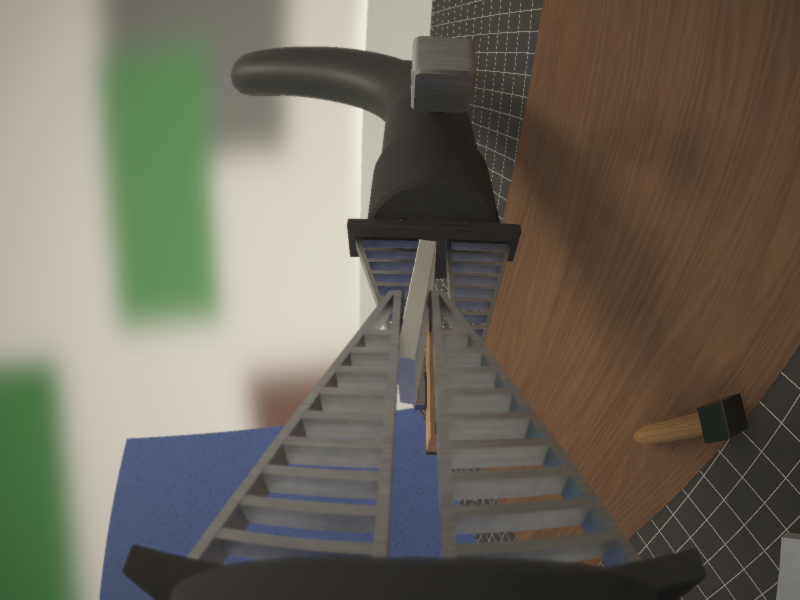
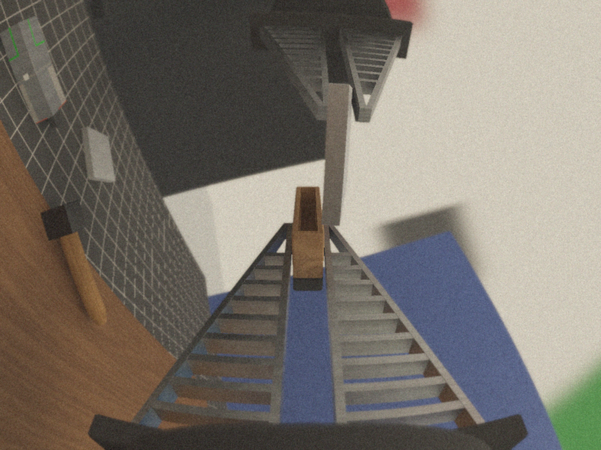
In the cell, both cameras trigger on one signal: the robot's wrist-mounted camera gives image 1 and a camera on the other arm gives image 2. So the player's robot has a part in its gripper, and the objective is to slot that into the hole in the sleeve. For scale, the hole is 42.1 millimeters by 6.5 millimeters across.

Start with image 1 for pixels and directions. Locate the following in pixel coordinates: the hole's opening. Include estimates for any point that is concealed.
(442, 380)
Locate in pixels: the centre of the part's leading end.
(417, 352)
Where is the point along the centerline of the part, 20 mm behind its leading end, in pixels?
(417, 327)
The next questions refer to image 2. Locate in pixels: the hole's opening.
(307, 205)
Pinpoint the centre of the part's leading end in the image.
(335, 203)
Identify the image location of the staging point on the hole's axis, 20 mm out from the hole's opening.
(307, 155)
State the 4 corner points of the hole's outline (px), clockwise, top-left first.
(300, 187), (315, 187), (317, 230), (298, 230)
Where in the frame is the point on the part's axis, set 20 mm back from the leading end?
(339, 147)
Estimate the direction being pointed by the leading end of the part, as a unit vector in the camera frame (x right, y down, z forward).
[-0.04, 0.92, 0.40]
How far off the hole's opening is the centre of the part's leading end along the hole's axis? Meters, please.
0.0050 m
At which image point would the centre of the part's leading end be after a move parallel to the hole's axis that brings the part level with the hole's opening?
(335, 216)
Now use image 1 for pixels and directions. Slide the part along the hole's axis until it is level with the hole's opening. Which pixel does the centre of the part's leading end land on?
(416, 358)
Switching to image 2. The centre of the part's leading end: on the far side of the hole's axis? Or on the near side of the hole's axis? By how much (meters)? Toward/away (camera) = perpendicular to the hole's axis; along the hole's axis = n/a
0.0089 m to the near side
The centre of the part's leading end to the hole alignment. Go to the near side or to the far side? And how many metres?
0.0089 m to the far side
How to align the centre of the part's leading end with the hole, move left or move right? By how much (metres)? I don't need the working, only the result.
0.0103 m left
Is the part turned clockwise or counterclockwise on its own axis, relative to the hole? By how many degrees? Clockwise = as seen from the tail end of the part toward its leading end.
9.2° clockwise
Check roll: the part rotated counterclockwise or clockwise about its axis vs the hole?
Clockwise
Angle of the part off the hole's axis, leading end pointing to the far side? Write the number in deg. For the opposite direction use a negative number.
-3.1
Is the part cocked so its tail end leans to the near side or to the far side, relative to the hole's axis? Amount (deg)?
3.1° to the far side
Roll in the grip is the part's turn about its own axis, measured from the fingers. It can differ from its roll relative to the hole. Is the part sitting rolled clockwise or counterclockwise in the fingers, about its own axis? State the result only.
Clockwise
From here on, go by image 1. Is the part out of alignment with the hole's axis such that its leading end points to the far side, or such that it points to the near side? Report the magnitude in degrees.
3.3° to the far side
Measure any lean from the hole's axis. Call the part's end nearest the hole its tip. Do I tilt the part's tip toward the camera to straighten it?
Yes.
